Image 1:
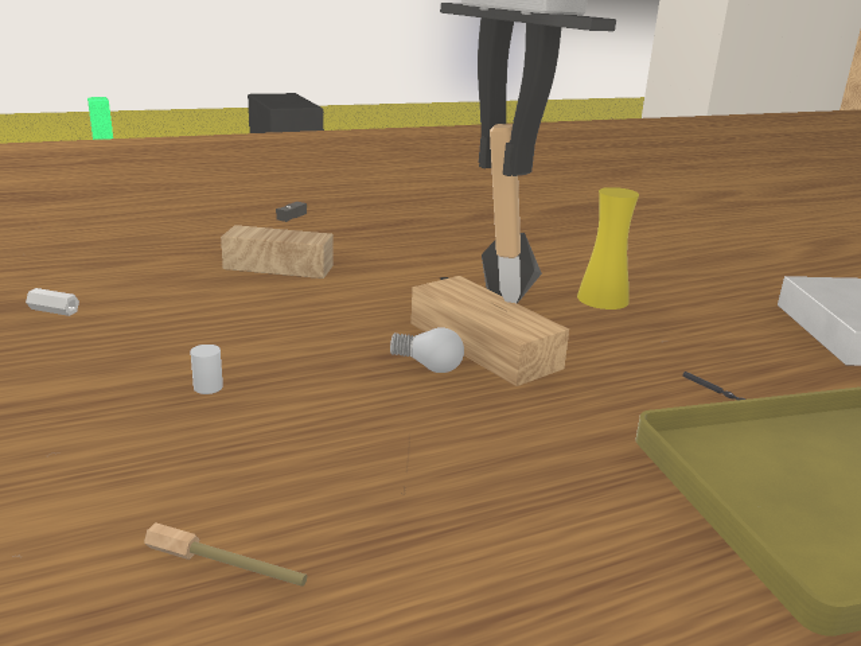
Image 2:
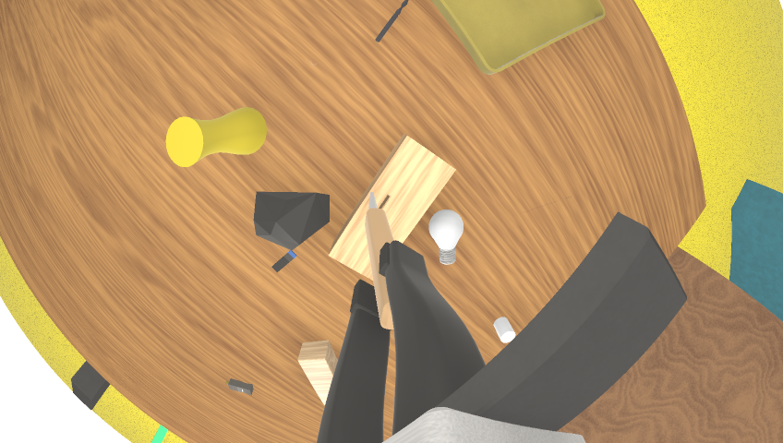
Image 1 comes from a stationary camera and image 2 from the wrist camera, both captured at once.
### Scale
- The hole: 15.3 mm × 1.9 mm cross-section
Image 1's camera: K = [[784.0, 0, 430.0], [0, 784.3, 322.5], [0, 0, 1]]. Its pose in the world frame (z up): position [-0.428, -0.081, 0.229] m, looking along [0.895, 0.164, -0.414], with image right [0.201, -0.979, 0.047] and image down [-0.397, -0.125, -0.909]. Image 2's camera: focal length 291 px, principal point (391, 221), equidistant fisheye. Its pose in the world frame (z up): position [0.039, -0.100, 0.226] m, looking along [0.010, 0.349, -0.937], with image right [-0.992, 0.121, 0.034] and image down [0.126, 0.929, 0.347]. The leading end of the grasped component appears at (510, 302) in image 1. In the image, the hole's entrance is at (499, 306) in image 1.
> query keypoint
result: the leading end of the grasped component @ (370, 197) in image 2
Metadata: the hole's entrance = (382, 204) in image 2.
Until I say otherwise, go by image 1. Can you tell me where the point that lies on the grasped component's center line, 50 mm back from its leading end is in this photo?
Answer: (507, 232)
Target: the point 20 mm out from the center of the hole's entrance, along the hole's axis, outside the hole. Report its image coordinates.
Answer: (502, 277)
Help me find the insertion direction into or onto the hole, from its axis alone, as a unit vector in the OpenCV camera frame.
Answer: [-0.05, 0.91, 0.41]
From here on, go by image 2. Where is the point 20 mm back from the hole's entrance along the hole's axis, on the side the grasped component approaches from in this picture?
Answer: (383, 213)
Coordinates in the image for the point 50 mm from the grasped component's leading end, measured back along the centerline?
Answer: (377, 230)
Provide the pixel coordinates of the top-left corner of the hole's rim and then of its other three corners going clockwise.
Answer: (387, 195), (389, 196), (378, 213), (375, 212)
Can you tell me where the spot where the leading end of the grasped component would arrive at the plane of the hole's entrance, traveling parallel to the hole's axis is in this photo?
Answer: (370, 197)
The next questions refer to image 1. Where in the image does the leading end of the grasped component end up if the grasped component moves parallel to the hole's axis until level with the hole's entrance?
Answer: (510, 302)
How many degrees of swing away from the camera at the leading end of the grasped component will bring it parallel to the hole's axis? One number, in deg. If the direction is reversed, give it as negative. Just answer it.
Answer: -5
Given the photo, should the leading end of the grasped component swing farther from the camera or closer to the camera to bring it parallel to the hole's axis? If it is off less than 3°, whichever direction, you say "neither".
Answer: Closer
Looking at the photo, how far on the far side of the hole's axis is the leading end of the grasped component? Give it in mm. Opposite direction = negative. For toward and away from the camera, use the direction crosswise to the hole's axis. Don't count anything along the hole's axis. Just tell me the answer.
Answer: 7.7
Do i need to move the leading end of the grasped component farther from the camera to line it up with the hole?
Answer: No
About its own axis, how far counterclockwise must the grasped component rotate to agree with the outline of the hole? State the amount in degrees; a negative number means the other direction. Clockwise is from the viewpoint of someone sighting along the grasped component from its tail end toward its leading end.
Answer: -24
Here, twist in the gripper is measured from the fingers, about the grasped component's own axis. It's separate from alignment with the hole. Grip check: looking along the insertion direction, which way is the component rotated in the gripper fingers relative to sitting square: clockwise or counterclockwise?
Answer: Counterclockwise
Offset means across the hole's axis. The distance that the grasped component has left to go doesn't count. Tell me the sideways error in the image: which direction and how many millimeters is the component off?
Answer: Right, 7.0 mm
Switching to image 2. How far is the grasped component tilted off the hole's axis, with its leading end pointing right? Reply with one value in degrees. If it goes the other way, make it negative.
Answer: -7
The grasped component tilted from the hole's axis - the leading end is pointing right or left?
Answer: Left
